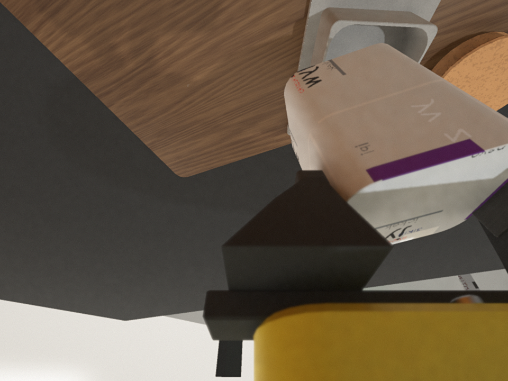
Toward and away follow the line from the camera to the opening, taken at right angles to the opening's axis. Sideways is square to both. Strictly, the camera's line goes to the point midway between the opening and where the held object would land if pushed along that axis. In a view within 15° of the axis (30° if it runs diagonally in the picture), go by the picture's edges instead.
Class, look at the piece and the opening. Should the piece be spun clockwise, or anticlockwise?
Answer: clockwise
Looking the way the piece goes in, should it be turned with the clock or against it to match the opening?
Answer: With it
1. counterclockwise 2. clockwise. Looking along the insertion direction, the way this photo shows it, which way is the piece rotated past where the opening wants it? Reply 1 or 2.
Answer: 1
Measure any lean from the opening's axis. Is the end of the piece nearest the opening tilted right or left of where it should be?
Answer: left
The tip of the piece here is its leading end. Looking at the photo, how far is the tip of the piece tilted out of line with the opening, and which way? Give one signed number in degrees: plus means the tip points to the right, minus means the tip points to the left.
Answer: -8°
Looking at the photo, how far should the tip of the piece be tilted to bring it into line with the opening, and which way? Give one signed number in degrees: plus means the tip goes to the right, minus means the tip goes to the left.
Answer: 8°
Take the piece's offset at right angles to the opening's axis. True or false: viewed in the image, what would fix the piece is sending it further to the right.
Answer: True
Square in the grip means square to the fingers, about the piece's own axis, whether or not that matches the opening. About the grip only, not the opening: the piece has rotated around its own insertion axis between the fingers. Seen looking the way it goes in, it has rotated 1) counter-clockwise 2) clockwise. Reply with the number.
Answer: 1
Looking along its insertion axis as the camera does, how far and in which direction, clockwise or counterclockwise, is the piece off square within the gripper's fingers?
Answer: It's 15° counterclockwise off square in the fingers.
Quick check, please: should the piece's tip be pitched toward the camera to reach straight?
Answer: No
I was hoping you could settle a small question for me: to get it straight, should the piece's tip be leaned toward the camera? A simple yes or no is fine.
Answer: No
